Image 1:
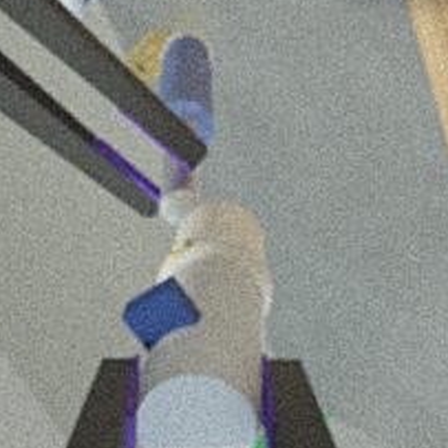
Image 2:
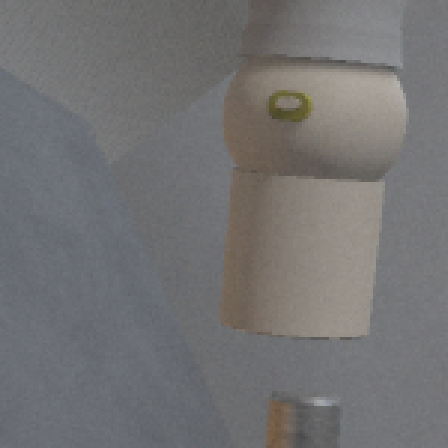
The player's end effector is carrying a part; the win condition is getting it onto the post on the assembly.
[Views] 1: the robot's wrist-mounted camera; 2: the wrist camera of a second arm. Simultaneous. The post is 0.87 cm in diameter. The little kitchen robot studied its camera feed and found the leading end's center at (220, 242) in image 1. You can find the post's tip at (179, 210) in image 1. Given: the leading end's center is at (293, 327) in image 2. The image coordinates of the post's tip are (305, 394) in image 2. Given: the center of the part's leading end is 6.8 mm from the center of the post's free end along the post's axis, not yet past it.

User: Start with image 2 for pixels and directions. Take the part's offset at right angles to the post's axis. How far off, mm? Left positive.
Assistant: 2.0 mm
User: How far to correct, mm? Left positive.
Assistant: -2.0 mm
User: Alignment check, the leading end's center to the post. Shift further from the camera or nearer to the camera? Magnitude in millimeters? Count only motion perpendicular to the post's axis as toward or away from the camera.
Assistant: 9.7 mm nearer
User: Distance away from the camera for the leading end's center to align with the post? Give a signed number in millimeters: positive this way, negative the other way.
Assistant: -9.7
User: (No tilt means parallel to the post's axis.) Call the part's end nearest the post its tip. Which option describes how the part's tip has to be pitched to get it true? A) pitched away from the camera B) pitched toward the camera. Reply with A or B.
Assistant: B
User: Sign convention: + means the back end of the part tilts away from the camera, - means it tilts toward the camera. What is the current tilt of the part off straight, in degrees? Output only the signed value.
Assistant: -3
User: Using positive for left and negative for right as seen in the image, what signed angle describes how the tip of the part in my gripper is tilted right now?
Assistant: 2°
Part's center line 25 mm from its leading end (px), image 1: (214, 290)
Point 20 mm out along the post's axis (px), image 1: (177, 245)
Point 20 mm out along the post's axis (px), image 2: (318, 220)
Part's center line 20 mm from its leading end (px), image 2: (309, 161)
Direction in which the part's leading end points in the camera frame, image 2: [-0.08, 0.97, 0.22]
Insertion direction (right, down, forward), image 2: [-0.06, 0.99, 0.16]
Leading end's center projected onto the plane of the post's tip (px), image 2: (289, 383)
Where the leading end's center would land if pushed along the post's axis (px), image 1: (219, 230)
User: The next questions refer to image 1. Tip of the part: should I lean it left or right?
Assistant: Left.
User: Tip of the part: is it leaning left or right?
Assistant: Right.
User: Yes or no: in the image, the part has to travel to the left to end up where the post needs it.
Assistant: Yes
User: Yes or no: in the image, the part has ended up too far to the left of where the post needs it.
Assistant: No
